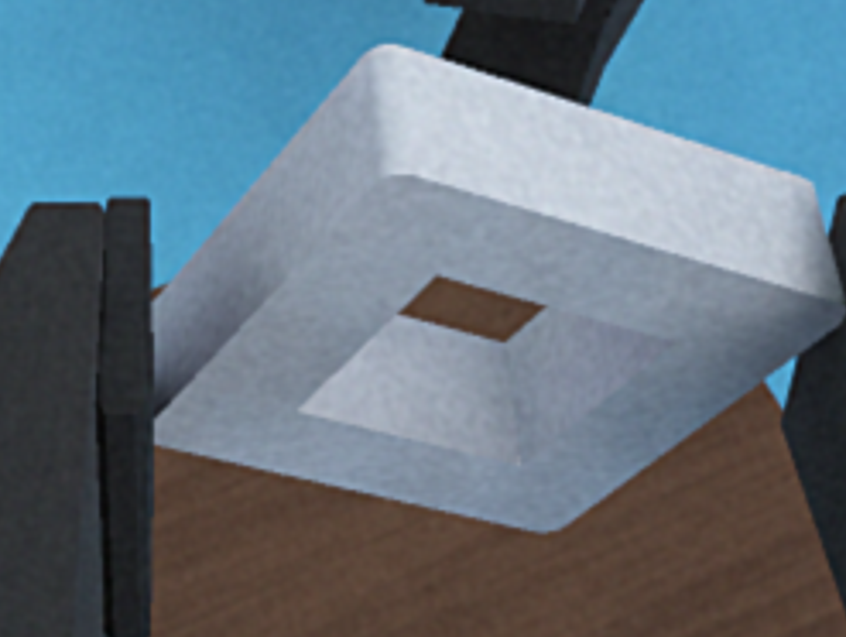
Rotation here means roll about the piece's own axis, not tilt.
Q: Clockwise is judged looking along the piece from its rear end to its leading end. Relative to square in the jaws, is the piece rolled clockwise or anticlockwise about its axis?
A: Clockwise
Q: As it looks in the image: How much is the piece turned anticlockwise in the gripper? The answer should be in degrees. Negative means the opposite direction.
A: -26.0
